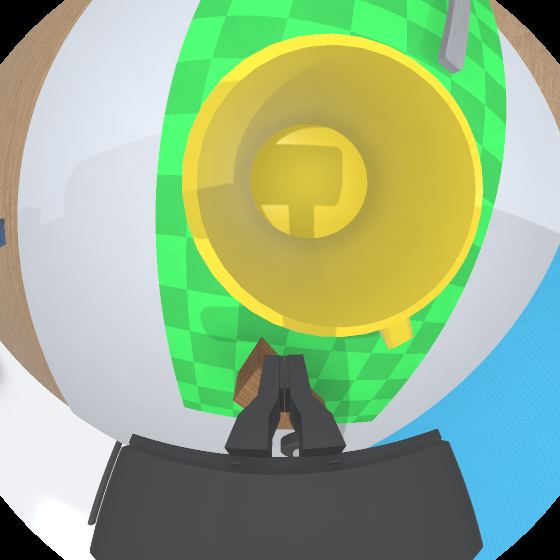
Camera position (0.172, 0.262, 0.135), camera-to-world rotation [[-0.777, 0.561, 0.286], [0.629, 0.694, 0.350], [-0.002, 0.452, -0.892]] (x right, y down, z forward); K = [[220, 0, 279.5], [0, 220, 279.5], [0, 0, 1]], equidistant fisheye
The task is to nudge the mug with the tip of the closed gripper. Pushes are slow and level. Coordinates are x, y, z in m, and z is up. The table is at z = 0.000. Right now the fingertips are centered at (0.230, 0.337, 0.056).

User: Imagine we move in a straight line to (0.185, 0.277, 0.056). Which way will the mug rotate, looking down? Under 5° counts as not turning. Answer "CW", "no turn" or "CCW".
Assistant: CW

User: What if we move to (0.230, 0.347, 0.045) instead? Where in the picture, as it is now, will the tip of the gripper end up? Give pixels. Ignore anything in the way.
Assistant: (294, 363)

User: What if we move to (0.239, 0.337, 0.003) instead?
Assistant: (273, 319)
